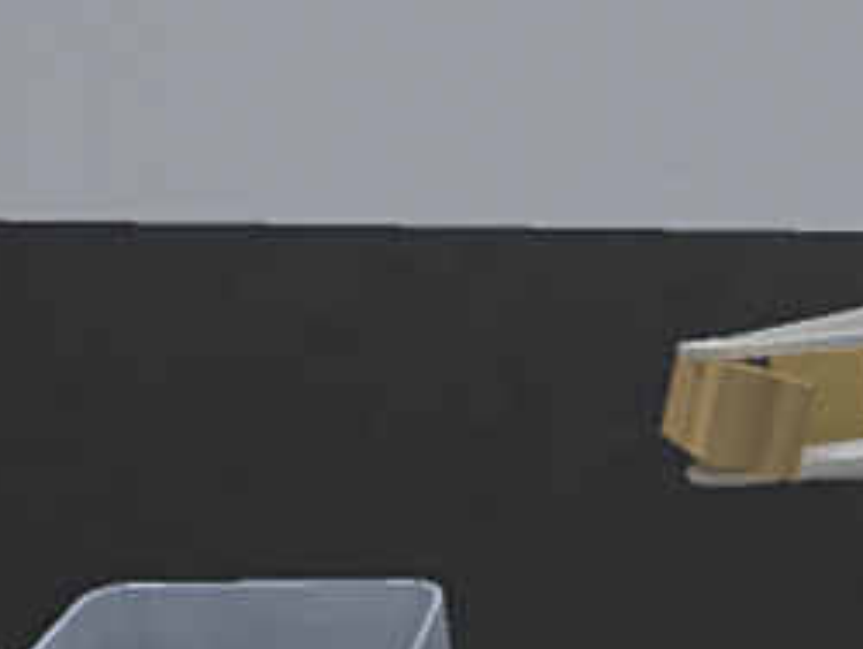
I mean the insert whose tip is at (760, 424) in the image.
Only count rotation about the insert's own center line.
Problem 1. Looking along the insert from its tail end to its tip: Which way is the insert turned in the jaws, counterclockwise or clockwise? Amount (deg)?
Counterclockwise, 17°
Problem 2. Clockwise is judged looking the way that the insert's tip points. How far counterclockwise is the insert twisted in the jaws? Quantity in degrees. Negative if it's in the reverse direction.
+17
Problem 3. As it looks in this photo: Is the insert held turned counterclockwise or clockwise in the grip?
Clockwise
